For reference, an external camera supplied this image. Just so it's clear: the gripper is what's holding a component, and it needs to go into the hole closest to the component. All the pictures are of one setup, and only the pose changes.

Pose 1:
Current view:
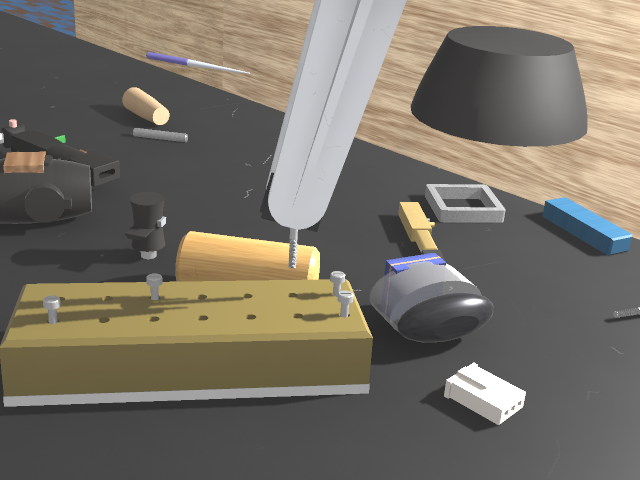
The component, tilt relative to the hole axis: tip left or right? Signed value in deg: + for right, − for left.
0
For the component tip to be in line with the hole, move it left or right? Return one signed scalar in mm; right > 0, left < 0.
0.5
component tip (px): (292, 267)
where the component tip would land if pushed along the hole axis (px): (291, 295)

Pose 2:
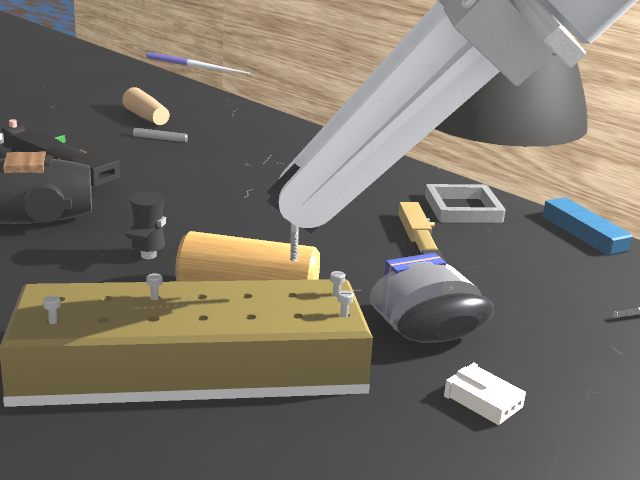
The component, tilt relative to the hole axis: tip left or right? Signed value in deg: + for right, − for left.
1
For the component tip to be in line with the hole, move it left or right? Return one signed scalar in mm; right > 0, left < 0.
-0.1
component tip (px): (294, 259)
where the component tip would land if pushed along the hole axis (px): (292, 296)
